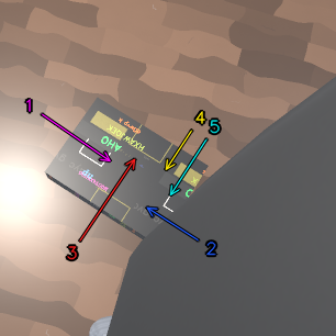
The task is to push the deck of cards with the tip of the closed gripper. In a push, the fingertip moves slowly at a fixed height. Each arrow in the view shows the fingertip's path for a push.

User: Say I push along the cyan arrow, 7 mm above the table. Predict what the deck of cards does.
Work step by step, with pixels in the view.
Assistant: The push goes from [206, 139] to [170, 194].
In the view, it goes mostly down.
The center of mass is at [126, 172].
The push's line passes right of the center of mass.
Pushing down, right of the center of mass, turns it clockwise.
Answer: It slides, and turns clockwise by about 30° (seen from above).
